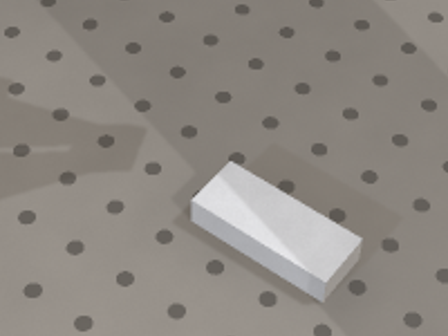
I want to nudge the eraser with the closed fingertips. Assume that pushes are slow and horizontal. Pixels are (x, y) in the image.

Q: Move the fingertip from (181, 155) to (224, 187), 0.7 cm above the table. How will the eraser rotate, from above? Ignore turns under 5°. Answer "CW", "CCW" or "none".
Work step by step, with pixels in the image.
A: In the image, it goes mostly right.
The center of mass is at (275, 230).
The push's line passes through the center of mass.
Pushing right, through the center of mass, slides it with almost no turn.
Answer: none
